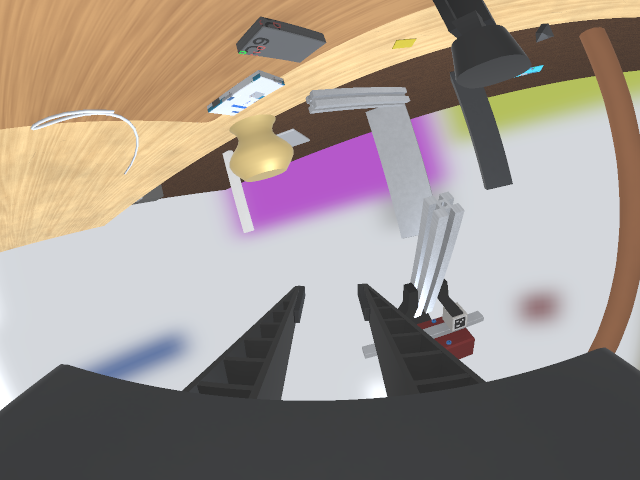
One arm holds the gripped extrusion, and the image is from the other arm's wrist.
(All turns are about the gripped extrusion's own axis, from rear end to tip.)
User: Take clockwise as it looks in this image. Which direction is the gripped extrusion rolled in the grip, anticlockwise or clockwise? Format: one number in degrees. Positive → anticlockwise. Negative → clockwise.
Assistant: 4
